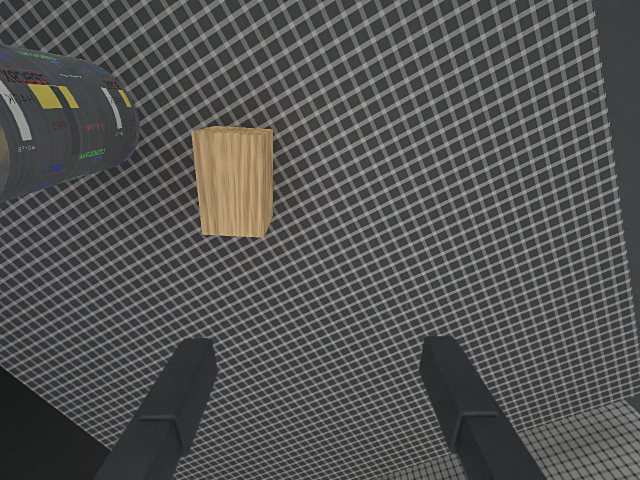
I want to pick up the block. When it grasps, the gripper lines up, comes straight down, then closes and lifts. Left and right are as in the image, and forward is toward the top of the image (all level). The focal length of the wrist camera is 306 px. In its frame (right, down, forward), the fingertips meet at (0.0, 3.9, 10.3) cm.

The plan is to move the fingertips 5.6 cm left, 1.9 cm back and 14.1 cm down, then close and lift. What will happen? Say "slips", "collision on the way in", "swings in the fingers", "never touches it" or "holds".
never touches it

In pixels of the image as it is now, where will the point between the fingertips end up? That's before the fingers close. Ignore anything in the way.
(245, 238)

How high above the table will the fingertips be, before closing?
2.0 cm

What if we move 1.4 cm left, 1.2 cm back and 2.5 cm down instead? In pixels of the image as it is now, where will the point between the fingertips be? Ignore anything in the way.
(286, 331)

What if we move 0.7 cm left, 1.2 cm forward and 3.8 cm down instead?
(302, 267)

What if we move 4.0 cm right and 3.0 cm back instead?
(424, 413)

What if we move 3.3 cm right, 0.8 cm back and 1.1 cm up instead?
(424, 400)

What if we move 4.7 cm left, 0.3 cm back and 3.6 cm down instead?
(213, 299)

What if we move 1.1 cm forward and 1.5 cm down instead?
(318, 302)

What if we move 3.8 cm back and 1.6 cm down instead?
(318, 393)
